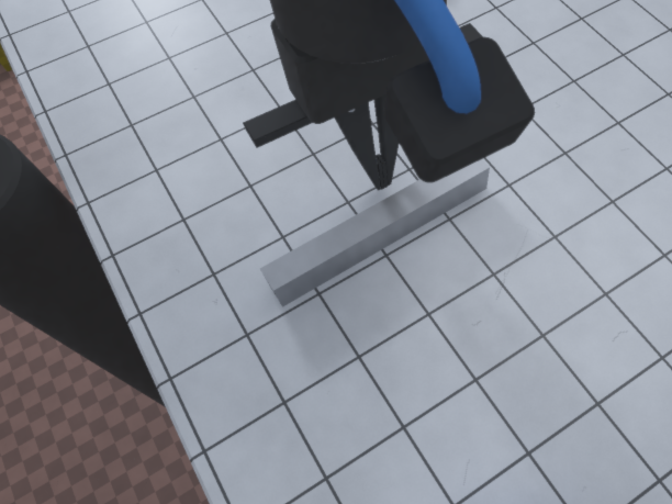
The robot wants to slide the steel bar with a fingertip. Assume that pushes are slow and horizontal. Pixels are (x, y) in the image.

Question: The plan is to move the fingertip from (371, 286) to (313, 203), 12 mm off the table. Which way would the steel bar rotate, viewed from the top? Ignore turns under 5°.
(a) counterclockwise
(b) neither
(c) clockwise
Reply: c
